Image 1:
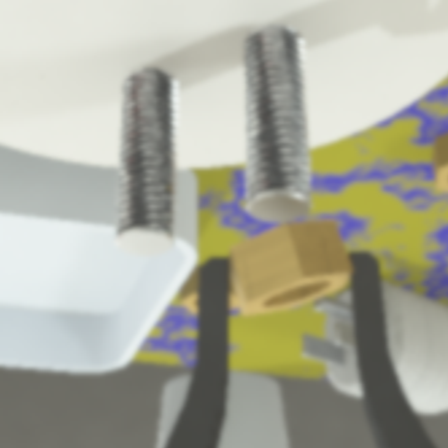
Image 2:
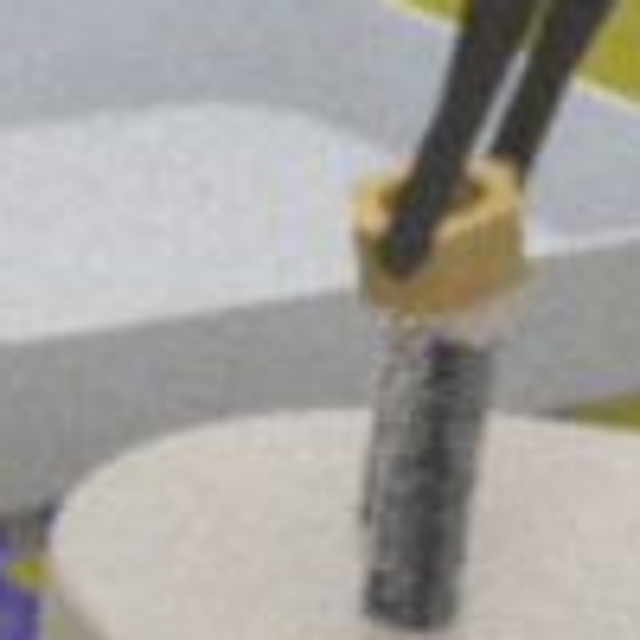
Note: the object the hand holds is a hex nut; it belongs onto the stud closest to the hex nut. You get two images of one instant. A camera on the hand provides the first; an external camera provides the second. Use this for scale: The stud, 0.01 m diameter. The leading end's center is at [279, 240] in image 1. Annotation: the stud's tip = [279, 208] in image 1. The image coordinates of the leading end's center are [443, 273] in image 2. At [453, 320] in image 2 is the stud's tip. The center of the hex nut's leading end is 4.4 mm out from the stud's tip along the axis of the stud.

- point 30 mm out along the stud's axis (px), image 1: [286, 404]
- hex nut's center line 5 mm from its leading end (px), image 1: [289, 272]
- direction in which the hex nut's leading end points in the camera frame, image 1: [-0.31, -0.94, 0.16]
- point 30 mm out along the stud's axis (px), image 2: [500, 27]
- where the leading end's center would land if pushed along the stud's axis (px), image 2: [437, 315]
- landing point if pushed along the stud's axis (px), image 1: [278, 214]

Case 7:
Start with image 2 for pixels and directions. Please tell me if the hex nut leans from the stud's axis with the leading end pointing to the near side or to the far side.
far side

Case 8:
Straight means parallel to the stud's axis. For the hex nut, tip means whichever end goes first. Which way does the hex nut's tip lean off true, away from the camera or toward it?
Away

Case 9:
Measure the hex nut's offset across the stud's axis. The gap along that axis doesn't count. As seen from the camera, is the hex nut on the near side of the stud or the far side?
far

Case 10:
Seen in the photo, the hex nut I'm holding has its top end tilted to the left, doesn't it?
Yes

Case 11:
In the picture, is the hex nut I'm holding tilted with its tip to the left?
No
